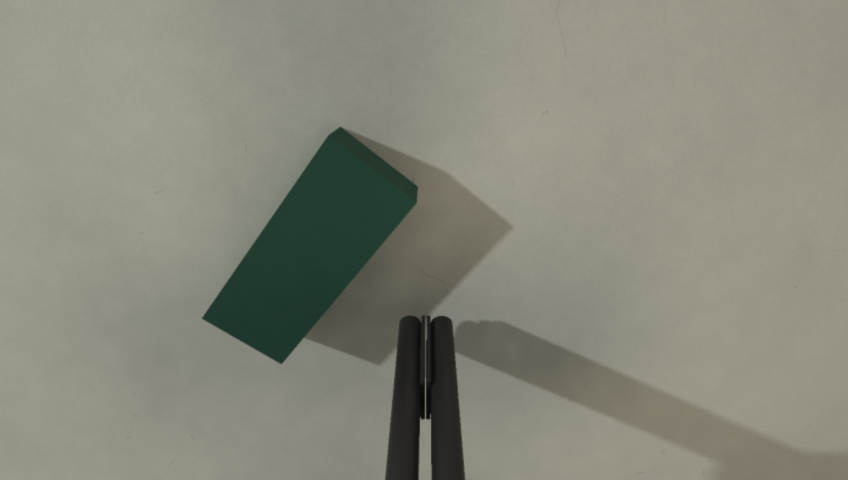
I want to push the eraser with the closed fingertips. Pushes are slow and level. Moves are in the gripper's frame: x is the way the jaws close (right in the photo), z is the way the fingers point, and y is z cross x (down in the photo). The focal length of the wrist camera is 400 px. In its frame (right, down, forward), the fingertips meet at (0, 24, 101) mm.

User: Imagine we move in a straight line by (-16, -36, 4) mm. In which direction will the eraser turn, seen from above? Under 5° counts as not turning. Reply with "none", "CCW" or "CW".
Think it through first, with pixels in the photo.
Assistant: The push goes from (425, 333) to (349, 193).
In the photo, it goes mostly up.
The center of mass is at (309, 252).
The push's line passes right of the center of mass.
Pushing up, right of the center of mass, turns it counterclockwise.
Answer: CCW
